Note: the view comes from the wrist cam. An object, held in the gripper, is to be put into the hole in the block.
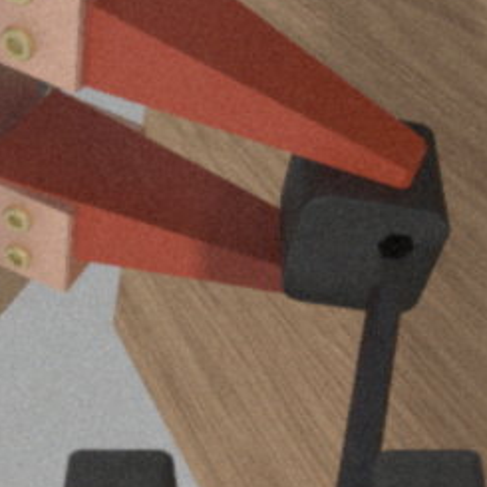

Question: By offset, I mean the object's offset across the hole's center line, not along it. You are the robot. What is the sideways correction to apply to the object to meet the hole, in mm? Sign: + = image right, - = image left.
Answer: +1.9 mm
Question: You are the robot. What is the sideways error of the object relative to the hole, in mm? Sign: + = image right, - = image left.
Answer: -1.9 mm
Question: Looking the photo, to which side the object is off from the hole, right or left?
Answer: Left
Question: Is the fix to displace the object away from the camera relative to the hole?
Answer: Yes
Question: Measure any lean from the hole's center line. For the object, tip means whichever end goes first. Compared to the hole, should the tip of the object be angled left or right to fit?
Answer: Left.
